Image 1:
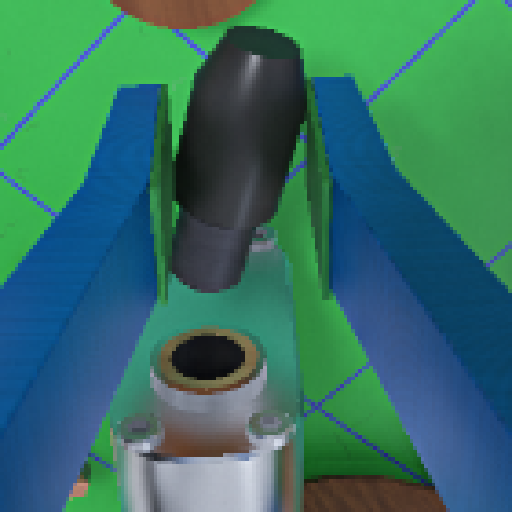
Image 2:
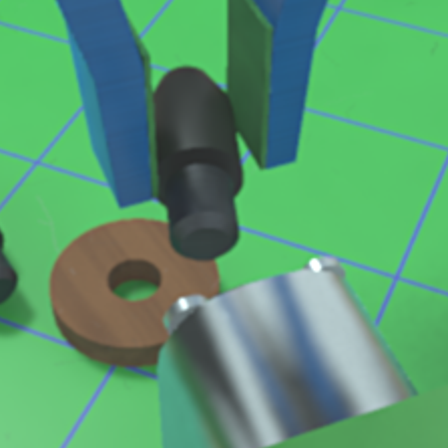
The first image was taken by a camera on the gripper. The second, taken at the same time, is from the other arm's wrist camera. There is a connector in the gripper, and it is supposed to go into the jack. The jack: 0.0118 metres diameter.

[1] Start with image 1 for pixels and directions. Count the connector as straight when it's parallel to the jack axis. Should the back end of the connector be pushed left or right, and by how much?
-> Left, 15.1°
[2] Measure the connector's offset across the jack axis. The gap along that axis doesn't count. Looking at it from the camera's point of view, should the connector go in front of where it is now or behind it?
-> behind
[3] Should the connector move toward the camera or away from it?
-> away
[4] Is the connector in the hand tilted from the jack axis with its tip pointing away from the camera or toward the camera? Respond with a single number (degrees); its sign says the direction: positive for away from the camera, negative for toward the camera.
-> 2.0
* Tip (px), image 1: x=202, y=276
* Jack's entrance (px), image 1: x=207, y=357
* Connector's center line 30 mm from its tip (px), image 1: x=249, y=95
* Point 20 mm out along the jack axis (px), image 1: x=201, y=251
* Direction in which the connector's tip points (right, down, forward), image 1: [-0.20, 0.89, 0.41]
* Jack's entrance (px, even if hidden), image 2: x=249, y=346
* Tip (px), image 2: x=205, y=244
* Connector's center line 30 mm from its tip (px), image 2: x=189, y=117
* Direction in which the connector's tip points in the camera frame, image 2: [0.11, 0.75, -0.65]
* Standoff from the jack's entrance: 18.2 mm
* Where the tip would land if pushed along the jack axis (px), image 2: x=250, y=330
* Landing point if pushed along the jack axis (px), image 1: x=208, y=372
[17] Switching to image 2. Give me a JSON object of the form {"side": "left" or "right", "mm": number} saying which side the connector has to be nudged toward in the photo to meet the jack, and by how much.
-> {"side": "left", "mm": 1.3}
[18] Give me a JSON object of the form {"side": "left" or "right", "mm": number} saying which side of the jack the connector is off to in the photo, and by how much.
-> {"side": "right", "mm": 1.3}
